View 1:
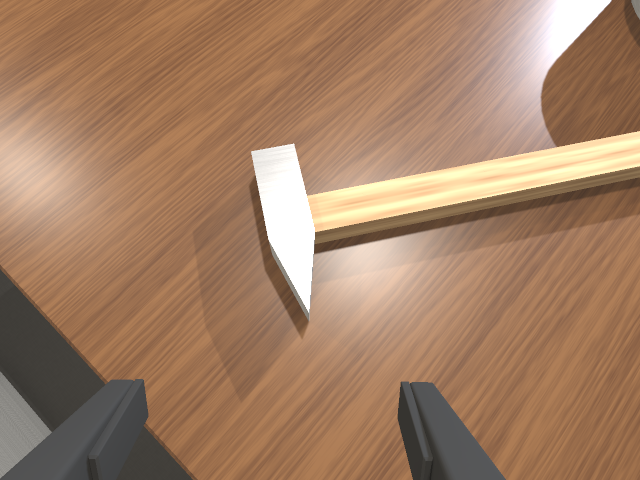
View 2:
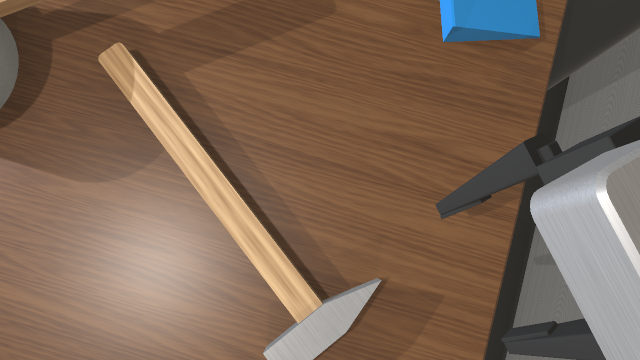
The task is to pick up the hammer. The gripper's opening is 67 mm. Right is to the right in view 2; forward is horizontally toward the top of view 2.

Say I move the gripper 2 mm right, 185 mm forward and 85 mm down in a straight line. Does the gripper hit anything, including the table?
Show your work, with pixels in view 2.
Path of the gripper's tip: (475, 274) to (431, 16)
Height above the table: 105 mm to 20 mm
Nothing is in the way.
Answer: No.
